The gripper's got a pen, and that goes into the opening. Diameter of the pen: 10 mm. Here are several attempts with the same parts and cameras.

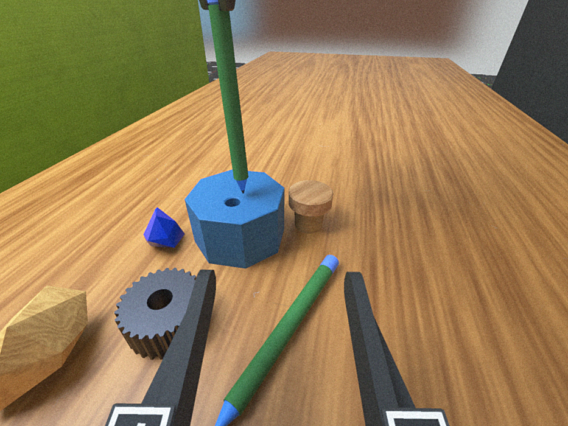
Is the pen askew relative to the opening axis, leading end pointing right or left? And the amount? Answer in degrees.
right, 2 degrees

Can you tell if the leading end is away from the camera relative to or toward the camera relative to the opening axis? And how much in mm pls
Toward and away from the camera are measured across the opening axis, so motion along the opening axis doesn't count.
away, 5.2 mm

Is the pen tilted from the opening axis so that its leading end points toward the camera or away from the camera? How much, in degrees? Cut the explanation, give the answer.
toward, 4 degrees

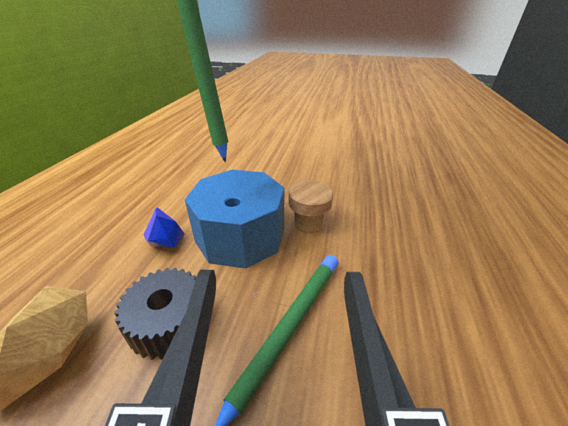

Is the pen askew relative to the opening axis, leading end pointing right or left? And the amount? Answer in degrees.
right, 6 degrees

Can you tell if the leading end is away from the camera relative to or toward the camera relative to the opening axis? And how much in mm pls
away, 8.7 mm

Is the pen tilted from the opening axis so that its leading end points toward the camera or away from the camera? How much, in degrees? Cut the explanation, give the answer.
toward, 10 degrees

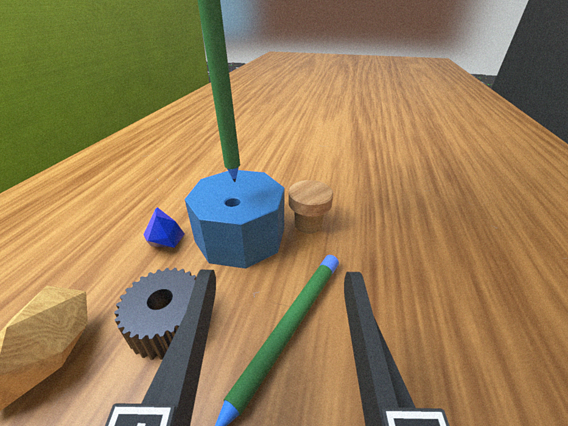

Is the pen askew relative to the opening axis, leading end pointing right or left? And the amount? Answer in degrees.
right, 2 degrees

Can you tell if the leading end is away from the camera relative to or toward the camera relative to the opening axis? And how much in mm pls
away, 1.5 mm

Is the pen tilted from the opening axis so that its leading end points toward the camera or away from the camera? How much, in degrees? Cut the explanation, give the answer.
away, 1 degree

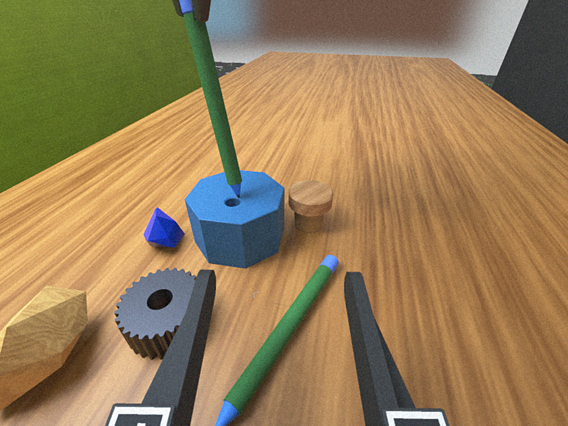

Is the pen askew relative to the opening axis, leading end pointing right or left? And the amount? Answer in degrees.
right, 7 degrees

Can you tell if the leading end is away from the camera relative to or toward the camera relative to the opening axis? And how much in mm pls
away, 3.1 mm

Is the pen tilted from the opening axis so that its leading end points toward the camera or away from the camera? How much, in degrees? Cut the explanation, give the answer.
toward, 7 degrees

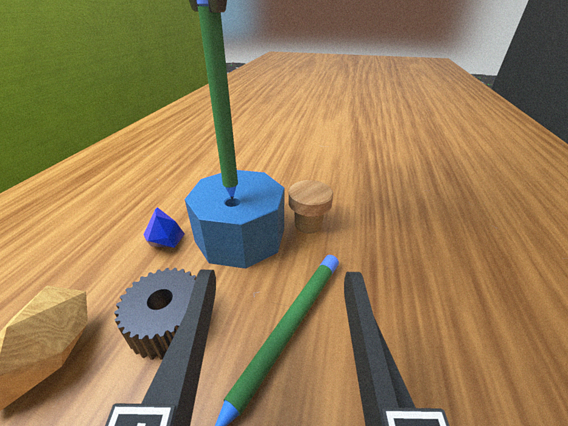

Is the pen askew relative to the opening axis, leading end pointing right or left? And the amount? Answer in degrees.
0 degrees

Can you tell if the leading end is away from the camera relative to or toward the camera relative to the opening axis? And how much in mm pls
0.0 mm

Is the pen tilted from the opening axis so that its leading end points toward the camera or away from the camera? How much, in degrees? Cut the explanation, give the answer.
0 degrees

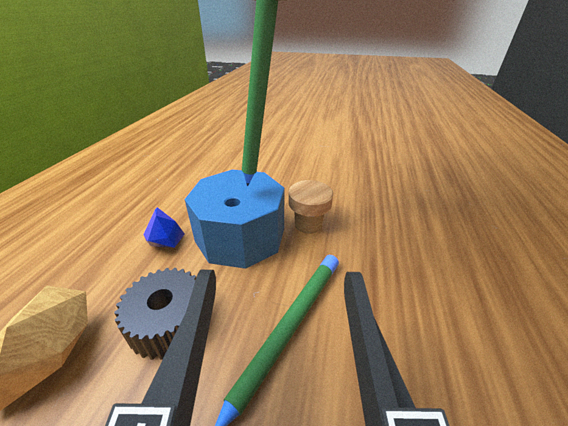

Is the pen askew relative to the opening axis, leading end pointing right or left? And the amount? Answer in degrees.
left, 9 degrees

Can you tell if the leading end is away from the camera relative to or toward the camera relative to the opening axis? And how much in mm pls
away, 6.2 mm

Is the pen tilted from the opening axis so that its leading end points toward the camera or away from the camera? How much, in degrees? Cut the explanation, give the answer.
away, 4 degrees

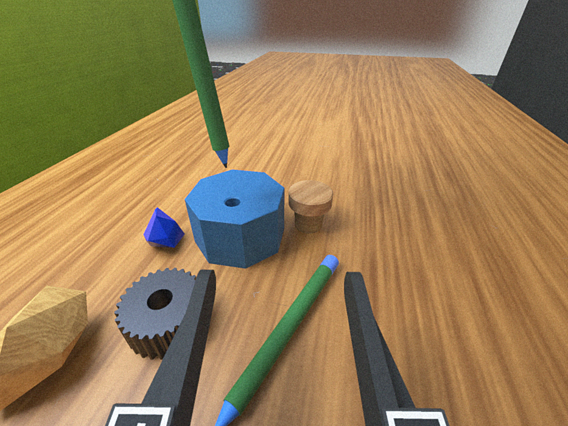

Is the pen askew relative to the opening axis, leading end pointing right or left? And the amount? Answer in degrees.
right, 7 degrees

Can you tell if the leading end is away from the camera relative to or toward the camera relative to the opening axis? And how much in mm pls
toward, 5.8 mm

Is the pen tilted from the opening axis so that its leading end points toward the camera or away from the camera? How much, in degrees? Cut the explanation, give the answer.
toward, 8 degrees

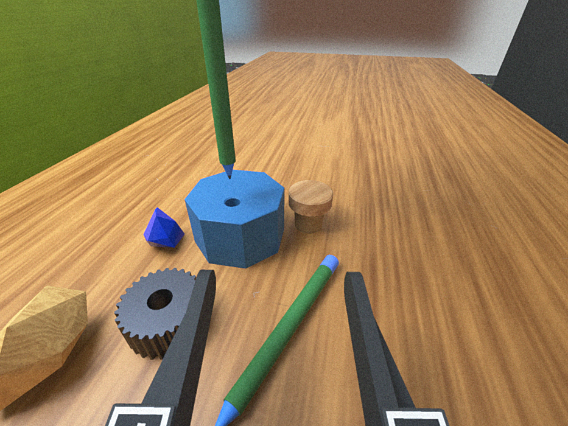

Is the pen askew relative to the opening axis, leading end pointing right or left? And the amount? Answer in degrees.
0 degrees

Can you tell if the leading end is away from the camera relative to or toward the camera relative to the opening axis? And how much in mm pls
away, 0.1 mm

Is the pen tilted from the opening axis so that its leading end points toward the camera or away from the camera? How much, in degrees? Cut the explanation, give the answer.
0 degrees
